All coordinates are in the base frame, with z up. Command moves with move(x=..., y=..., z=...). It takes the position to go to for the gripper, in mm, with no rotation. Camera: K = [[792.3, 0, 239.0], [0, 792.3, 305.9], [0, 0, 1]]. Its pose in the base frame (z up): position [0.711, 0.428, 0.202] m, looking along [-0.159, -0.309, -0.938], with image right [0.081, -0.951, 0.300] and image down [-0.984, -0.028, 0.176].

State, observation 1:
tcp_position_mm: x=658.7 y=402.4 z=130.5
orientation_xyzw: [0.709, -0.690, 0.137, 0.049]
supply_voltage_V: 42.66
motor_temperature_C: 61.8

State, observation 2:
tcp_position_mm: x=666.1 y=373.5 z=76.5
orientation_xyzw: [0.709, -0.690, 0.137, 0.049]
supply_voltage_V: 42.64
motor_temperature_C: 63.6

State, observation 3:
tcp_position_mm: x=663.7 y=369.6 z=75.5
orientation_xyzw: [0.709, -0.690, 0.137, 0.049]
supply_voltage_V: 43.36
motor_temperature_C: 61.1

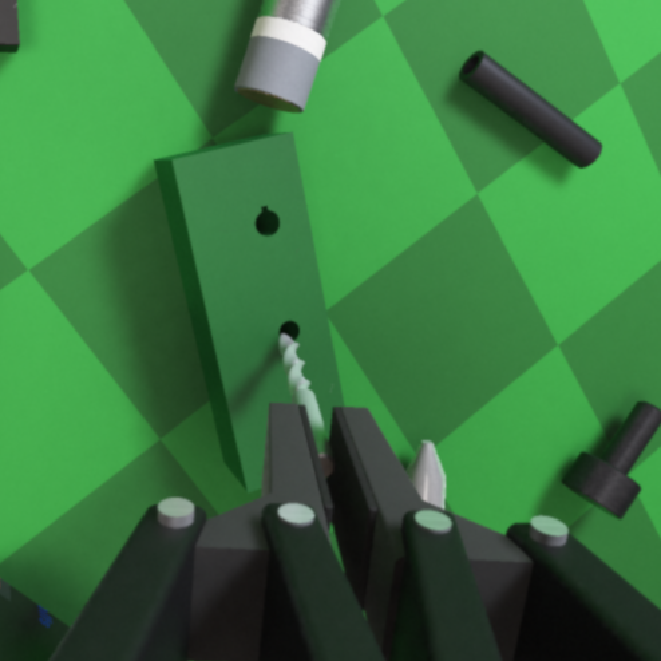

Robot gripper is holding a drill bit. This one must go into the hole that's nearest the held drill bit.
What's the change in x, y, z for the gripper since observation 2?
x=-2.4 y=-3.9 z=-1.0
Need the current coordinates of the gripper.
x=663.7 y=369.6 z=75.5
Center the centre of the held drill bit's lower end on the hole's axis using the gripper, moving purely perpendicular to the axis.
move(x=666.0, y=369.1, z=75.5)
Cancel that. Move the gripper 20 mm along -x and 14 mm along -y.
move(x=643.7, y=355.6, z=75.5)
